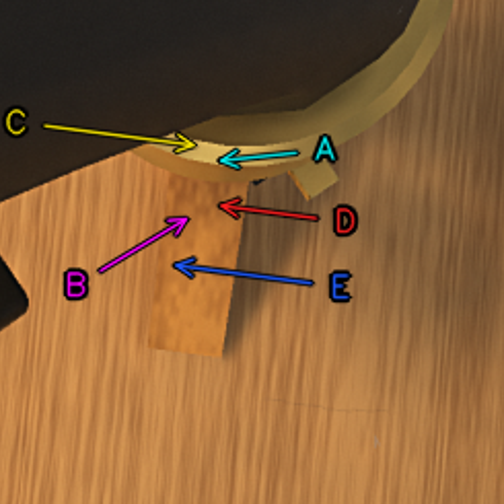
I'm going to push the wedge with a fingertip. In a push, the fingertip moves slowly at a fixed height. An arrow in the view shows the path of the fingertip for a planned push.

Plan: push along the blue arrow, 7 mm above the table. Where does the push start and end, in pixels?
From [311, 283] to [176, 265]

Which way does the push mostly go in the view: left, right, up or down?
left

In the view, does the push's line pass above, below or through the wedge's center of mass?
Below it

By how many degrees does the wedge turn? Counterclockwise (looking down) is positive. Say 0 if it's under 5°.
-37
